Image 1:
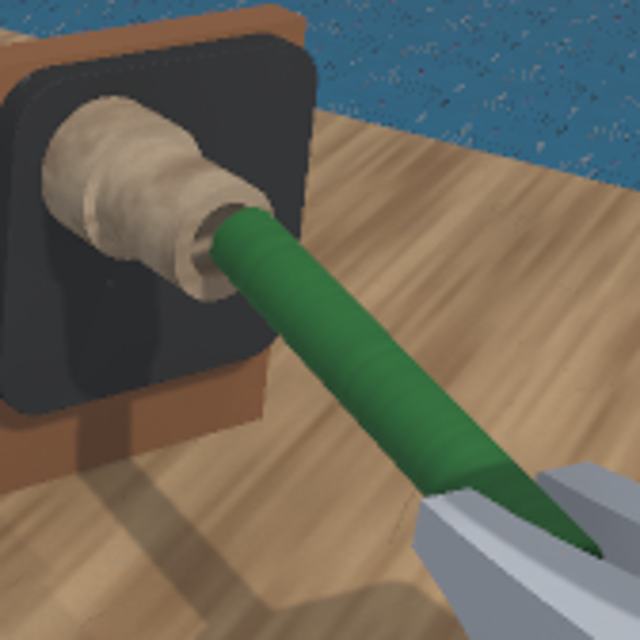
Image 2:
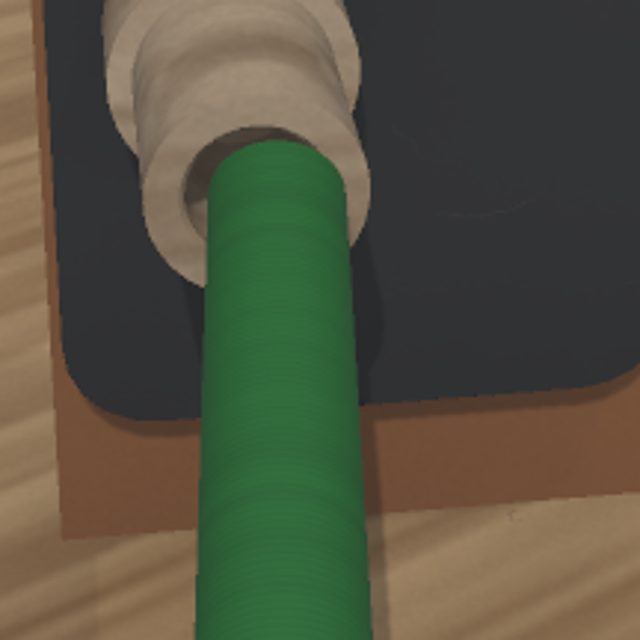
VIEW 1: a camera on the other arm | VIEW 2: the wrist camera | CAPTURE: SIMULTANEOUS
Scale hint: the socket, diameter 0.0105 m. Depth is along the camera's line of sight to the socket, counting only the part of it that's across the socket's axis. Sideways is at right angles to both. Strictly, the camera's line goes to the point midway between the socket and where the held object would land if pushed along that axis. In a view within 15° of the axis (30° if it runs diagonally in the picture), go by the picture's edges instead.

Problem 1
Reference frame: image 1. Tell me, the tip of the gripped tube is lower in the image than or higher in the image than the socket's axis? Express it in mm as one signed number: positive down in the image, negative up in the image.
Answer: -1.6
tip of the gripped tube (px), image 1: [242, 239]
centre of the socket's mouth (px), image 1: [225, 242]
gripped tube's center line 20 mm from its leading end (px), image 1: [330, 332]
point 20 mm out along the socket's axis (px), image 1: [329, 308]
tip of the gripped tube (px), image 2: [277, 196]
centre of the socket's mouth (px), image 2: [257, 196]
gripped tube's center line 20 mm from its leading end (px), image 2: [280, 414]
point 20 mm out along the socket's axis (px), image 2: [290, 367]
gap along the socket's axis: 2.0 mm
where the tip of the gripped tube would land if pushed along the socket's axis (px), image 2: [273, 181]
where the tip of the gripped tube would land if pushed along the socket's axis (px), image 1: [233, 233]
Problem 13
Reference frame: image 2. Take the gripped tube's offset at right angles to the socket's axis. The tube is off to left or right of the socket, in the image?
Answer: Right
